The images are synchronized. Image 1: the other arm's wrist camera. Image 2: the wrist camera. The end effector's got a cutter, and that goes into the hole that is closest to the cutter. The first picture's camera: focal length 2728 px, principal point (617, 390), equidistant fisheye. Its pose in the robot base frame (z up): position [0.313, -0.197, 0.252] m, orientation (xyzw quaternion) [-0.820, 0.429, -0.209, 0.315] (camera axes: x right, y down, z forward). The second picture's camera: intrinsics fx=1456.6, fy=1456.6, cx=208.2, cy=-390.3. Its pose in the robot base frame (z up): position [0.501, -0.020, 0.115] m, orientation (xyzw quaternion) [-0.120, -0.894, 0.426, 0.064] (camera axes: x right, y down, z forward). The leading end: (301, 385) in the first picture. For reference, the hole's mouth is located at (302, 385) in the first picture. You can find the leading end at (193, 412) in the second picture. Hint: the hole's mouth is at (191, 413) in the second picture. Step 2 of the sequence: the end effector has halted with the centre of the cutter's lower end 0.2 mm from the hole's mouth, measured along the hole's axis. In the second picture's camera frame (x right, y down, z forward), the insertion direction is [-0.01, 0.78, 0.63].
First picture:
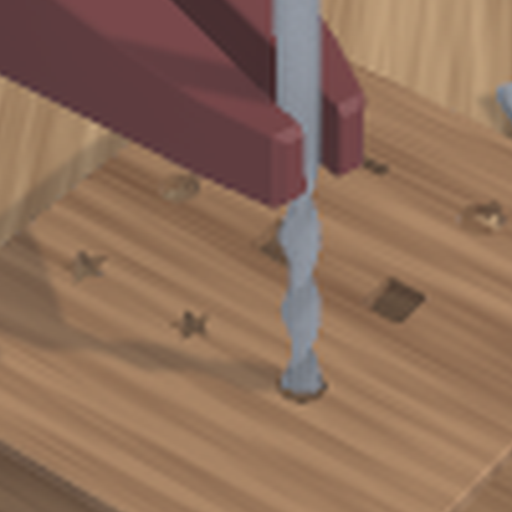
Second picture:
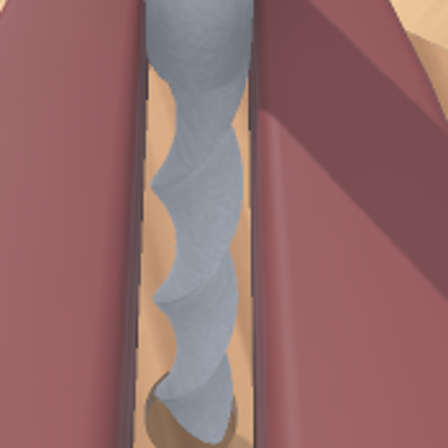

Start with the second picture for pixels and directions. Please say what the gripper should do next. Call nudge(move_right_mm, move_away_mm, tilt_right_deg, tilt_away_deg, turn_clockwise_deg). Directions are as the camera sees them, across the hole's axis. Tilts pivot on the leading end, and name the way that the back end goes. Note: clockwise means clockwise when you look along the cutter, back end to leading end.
nudge(-0.2, 0.0, 0, 0, 0)
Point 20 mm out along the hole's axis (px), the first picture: (300, 262)
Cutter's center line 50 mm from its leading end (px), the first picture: (297, 56)
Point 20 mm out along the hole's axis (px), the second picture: (192, 252)
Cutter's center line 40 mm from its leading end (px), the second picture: (199, 25)
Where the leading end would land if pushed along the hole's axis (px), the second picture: (193, 413)
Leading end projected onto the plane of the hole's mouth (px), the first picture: (301, 386)
